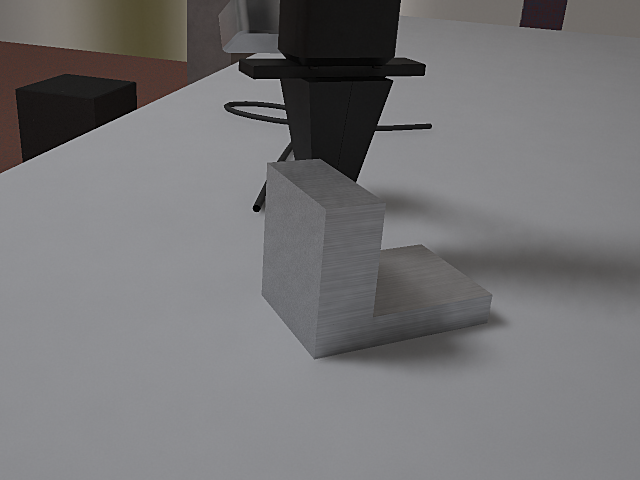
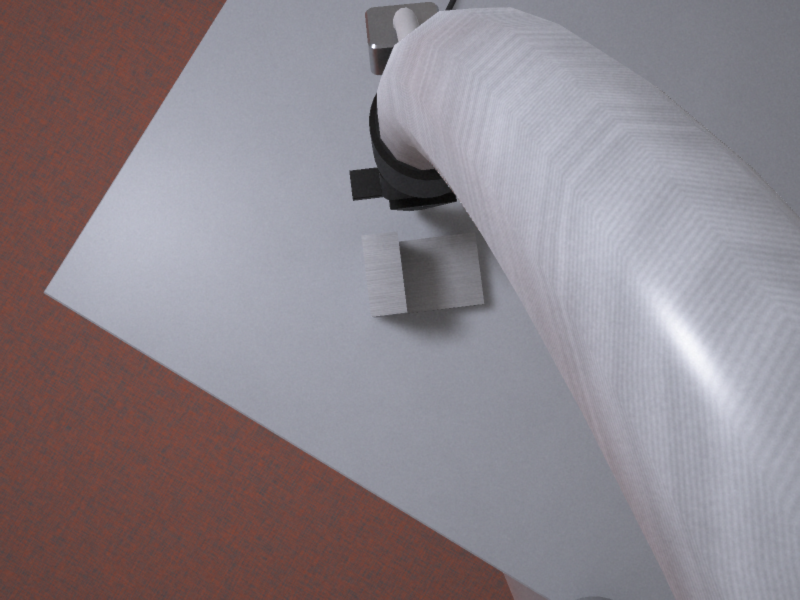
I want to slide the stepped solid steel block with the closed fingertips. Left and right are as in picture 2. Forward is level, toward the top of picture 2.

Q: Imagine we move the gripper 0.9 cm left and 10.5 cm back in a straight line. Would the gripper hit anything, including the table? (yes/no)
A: yes
